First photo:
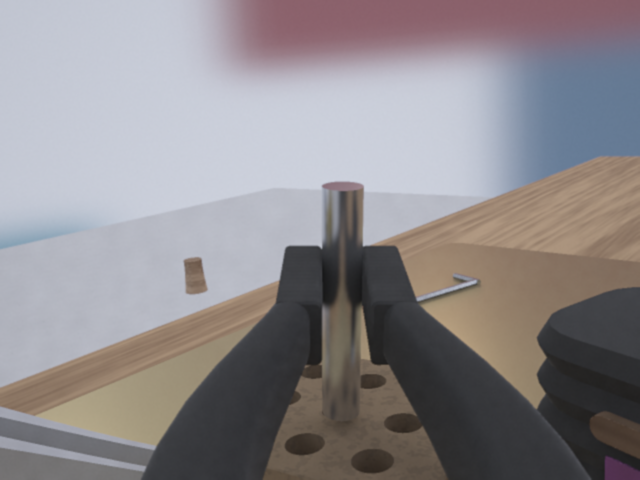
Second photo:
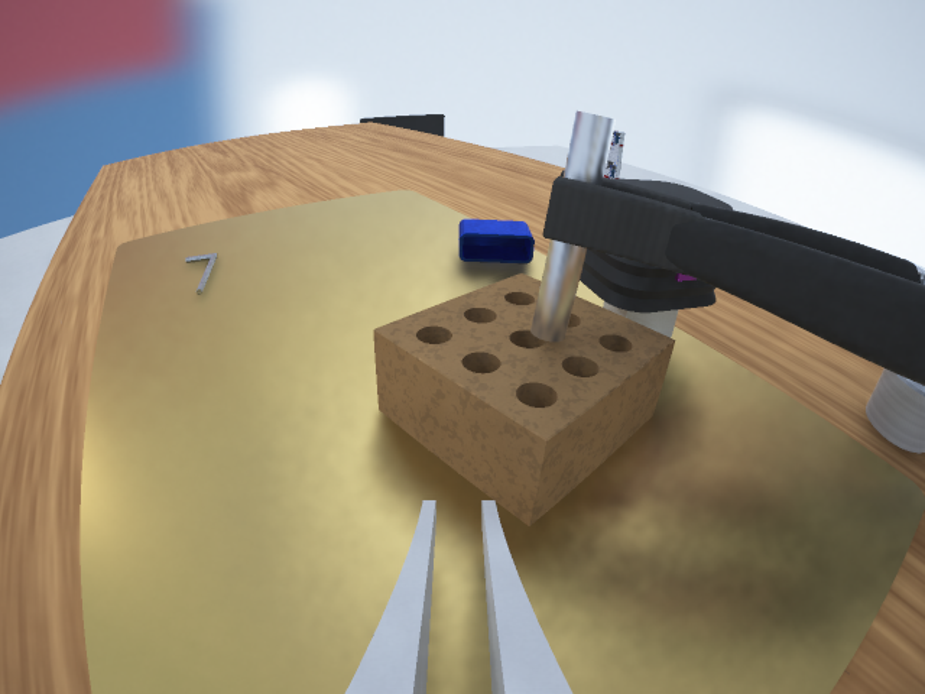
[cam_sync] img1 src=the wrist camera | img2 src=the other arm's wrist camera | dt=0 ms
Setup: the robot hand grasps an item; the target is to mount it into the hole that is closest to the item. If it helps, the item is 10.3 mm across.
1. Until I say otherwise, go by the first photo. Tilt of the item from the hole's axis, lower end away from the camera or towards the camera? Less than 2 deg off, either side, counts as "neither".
Away
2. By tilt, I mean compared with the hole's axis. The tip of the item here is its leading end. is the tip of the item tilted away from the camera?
yes
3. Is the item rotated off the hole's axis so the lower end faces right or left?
Left
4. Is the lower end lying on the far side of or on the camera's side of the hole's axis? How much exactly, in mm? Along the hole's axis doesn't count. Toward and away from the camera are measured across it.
Camera's side, 5.8 mm
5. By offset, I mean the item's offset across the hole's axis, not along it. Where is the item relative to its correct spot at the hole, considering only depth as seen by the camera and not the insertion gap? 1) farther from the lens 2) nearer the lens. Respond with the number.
2
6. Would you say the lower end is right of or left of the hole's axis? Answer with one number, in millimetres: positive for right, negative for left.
0.2
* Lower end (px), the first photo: (341, 410)
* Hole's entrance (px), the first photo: (340, 409)
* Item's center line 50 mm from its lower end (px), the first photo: (342, 235)
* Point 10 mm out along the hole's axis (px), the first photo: (337, 377)
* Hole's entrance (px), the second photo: (527, 338)
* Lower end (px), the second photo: (547, 333)
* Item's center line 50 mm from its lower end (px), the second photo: (586, 162)
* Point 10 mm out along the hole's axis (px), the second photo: (530, 308)
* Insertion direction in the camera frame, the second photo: [-0.03, 0.85, 0.53]
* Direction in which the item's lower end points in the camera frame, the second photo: [-0.14, 0.87, 0.48]
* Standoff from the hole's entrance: 2.9 mm
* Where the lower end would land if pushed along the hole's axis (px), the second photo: (546, 341)
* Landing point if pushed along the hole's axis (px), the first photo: (341, 419)
